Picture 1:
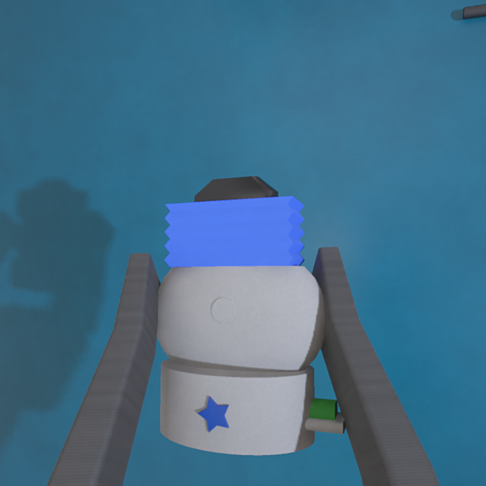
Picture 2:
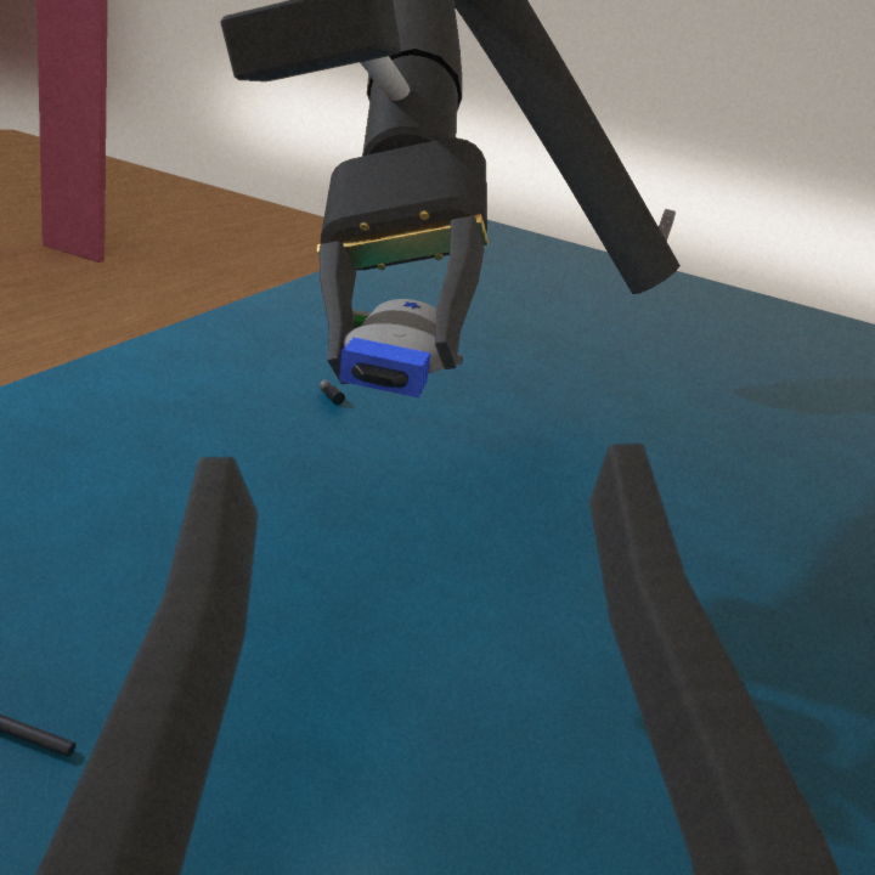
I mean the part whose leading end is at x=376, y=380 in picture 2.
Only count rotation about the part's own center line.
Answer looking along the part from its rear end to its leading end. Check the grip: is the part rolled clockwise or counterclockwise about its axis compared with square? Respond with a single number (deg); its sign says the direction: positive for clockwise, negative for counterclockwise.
-20
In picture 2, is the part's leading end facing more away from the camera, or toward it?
Toward
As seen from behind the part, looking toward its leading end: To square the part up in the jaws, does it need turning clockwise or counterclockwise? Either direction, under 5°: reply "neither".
Clockwise
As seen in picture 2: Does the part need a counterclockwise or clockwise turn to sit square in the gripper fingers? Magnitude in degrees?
Counterclockwise, 20°
